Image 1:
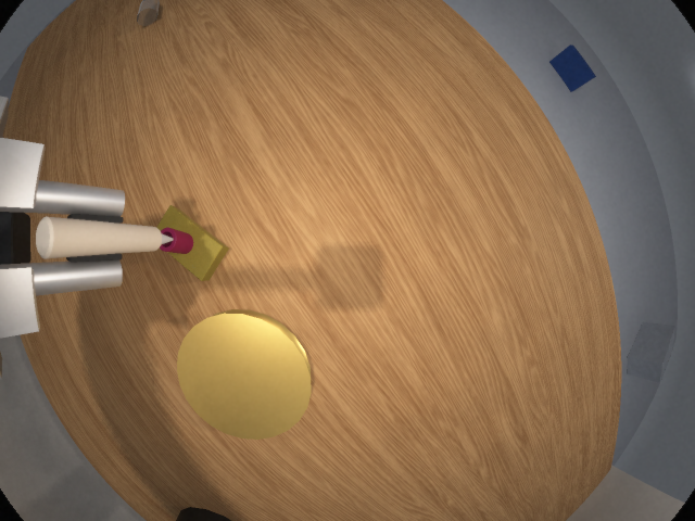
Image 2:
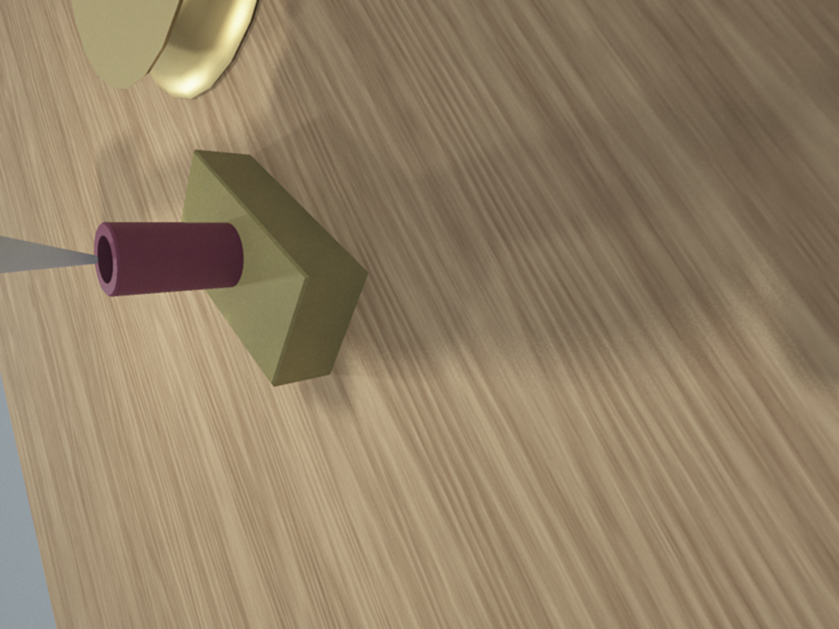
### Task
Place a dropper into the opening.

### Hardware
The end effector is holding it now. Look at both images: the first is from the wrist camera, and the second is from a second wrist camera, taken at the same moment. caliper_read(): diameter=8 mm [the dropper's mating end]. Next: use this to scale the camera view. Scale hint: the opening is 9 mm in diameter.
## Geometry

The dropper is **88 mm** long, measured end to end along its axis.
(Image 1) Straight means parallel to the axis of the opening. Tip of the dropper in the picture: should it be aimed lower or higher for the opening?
lower
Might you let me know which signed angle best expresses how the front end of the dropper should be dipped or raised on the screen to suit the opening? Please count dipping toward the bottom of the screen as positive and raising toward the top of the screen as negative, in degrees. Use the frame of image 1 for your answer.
+5°
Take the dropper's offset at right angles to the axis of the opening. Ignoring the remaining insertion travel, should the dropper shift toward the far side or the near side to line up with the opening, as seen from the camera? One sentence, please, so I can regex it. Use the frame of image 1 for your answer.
It should shift toward the far side.
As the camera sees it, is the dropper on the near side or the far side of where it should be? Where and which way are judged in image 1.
the near side
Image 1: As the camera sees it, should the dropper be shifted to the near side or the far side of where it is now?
the far side
